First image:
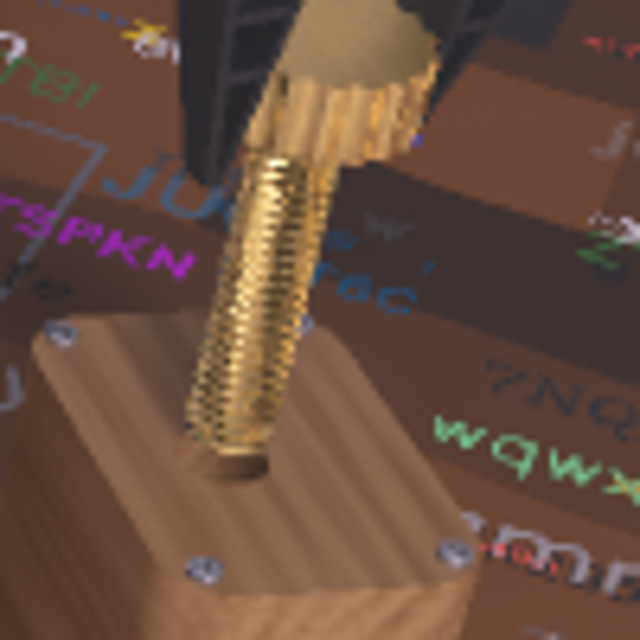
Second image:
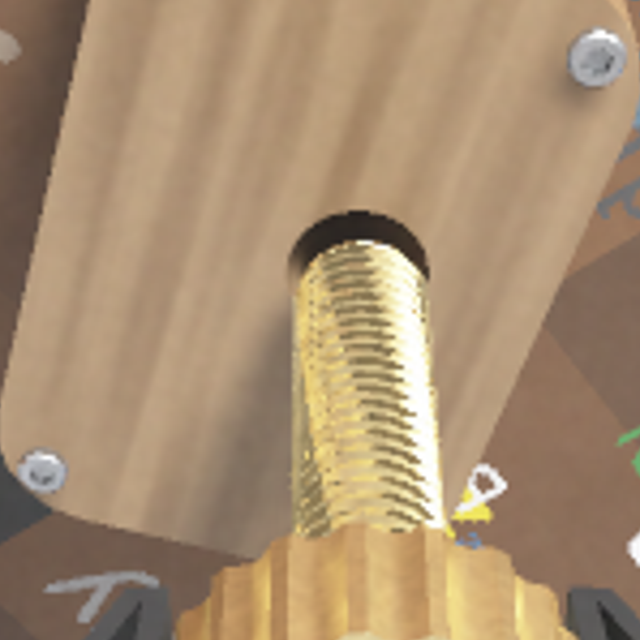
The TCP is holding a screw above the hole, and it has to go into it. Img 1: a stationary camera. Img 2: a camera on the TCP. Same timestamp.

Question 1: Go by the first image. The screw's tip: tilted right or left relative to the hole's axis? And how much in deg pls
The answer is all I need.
0°
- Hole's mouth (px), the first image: [221, 456]
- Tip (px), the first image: [226, 432]
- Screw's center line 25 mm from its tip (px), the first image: [266, 272]
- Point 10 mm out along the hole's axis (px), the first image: [236, 393]
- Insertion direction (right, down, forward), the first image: [-0.12, 0.77, 0.63]
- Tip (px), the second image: [361, 296]
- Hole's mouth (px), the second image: [357, 274]
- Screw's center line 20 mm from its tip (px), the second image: [365, 430]
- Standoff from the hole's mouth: 4 mm
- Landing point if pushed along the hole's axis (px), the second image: [360, 272]
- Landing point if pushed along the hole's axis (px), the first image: [220, 457]
